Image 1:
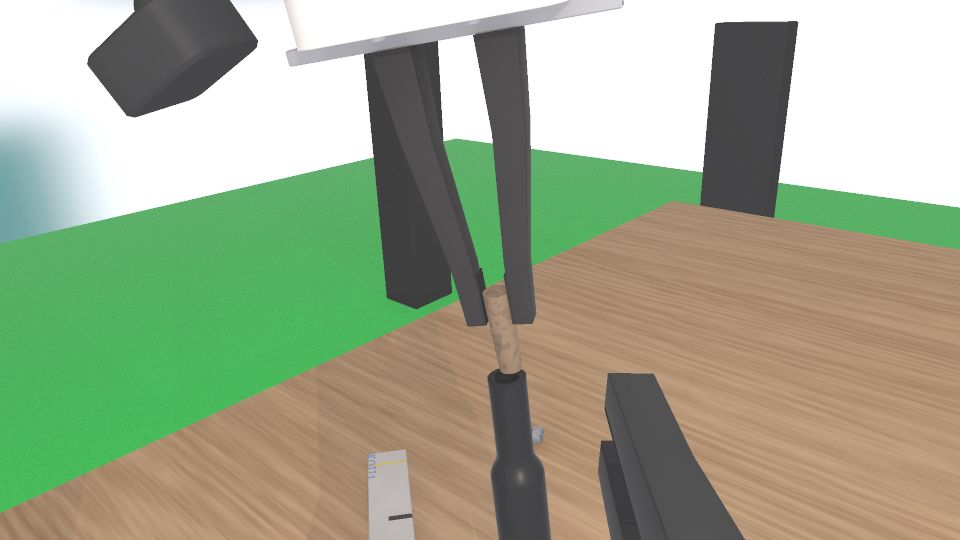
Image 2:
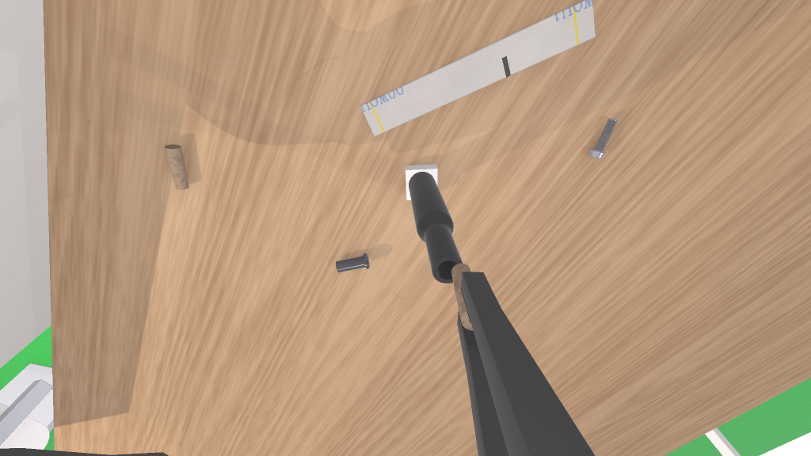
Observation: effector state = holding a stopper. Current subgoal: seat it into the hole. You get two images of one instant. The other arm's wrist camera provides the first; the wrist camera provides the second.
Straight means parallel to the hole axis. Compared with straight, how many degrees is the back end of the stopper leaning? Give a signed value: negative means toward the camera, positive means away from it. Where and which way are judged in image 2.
-4°

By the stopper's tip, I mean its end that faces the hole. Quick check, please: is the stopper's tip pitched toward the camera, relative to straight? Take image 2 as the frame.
No

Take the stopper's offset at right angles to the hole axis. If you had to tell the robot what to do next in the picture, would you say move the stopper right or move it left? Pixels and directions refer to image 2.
I'd say move it left.

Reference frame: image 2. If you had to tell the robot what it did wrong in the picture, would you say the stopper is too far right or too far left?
I'd say it's too far right.

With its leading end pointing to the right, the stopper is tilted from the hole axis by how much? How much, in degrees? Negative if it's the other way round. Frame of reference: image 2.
+2

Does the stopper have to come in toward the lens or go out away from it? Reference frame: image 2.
in

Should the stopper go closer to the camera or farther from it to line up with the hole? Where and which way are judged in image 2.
Closer
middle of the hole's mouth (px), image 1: (506, 376)
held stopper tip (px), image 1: (511, 367)
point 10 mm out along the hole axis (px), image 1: (504, 356)
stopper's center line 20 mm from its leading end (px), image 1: (503, 328)
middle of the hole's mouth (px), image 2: (448, 270)
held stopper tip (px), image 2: (460, 271)
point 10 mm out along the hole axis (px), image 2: (451, 281)
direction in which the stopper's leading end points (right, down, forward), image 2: [0.01, -0.40, 0.92]
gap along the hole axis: 0.5 mm
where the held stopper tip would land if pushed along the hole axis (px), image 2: (460, 270)
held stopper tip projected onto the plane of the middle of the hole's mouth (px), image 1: (511, 368)

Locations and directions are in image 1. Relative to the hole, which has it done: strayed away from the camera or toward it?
away

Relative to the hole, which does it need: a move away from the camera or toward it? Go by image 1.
toward

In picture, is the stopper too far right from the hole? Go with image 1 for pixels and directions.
Yes
